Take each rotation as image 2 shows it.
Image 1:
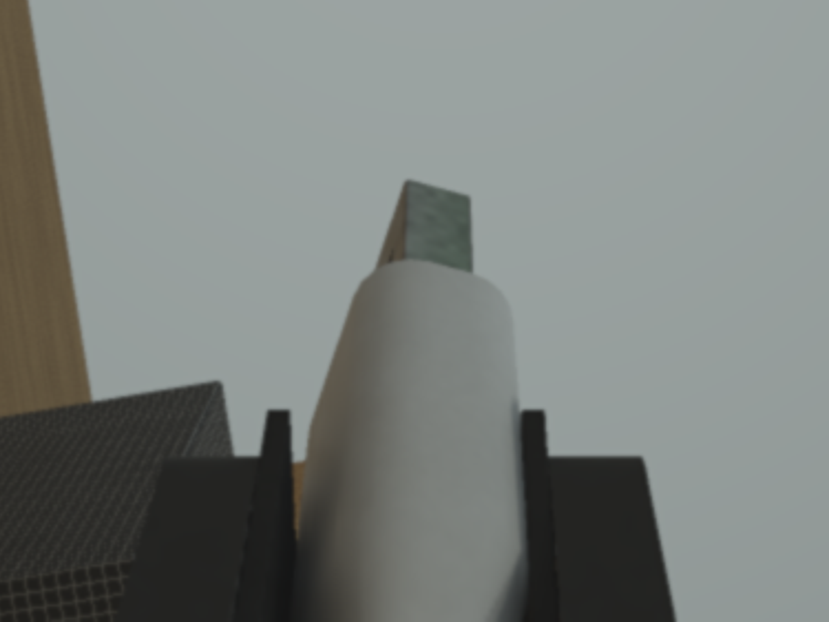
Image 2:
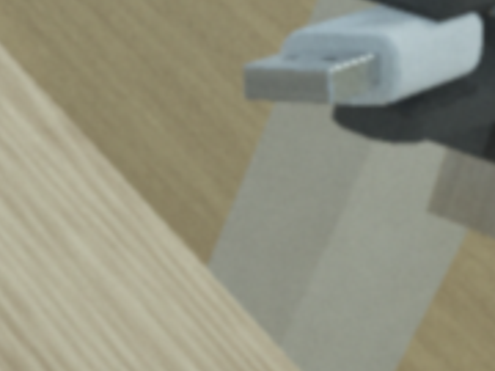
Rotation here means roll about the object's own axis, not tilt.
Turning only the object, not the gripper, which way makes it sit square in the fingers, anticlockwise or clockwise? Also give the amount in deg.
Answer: clockwise, 17.6°
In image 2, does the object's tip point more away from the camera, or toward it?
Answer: toward
